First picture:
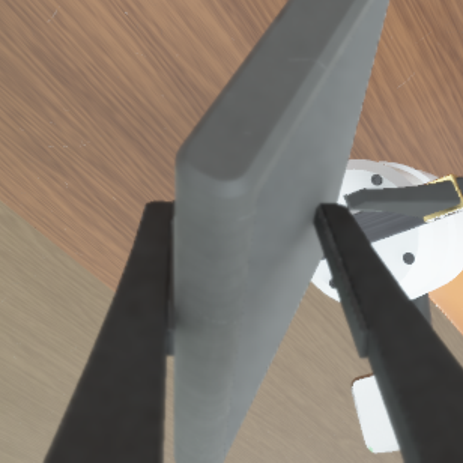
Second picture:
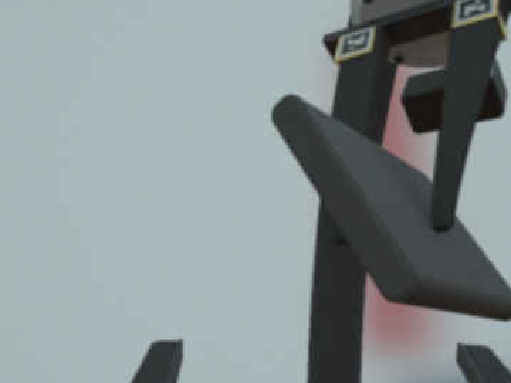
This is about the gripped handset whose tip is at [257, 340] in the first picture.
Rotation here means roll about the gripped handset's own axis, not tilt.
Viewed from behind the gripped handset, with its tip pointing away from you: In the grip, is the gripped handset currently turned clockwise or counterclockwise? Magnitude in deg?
clockwise, 30°
